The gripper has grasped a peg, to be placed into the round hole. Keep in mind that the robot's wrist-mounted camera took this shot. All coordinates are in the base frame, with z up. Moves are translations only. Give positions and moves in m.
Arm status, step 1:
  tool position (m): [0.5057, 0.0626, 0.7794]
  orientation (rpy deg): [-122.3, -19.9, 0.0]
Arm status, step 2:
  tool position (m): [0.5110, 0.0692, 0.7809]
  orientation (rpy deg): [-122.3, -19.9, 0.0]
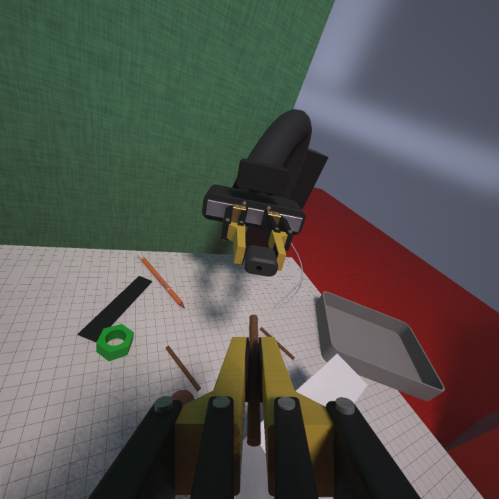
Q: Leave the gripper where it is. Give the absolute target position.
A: [0.5110, 0.0692, 0.7809]
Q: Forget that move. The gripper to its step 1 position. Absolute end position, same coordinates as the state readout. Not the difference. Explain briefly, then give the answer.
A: Now at [0.5110, 0.0692, 0.7809]
Move by [-0.0053, -0.0066, -0.0015]
x: 0.5110 - 0.0053 = 0.5057
y: 0.0692 - 0.0066 = 0.0626
z: 0.7809 - 0.0015 = 0.7794
Final answer: [0.5057, 0.0626, 0.7794]
